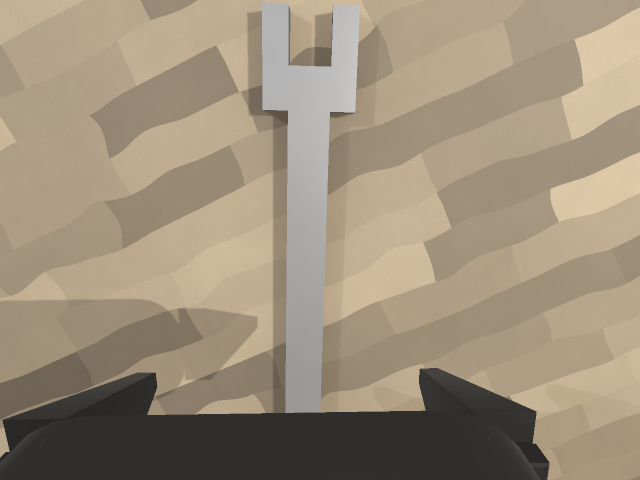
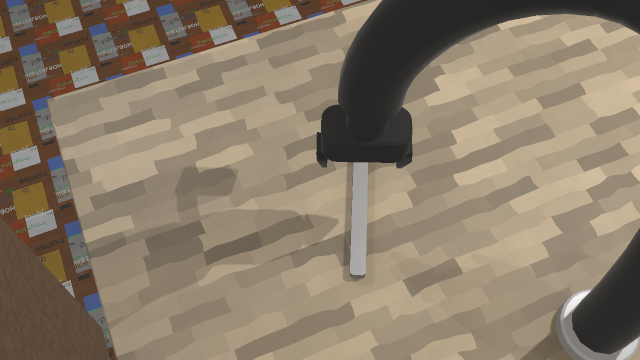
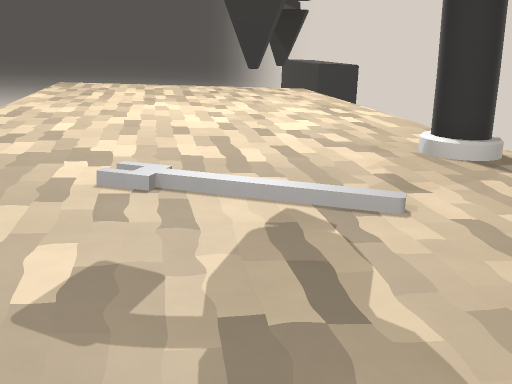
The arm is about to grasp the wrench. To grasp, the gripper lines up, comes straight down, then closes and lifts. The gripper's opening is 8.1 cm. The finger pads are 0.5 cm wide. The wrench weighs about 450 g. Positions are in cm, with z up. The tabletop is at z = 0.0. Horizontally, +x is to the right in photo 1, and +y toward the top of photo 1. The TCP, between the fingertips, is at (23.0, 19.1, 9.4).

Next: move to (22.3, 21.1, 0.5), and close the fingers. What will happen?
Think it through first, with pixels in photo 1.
Open fingertips: (205, 244) and (364, 242)
Their height above the table: 0.5 cm
Way in: clear.
The fingers overlap it by 0.6 cm from their tips.
Width at the pads: 1.9 cm
Once gripped, the pads press on it head-on.
Weight: about 450 g
Center of mass: (306, 236), 0.3 cm horizontally from the middle of where it's gripped
The pads can hold that.
Answer: It's held firmly, and lifts cleanly.
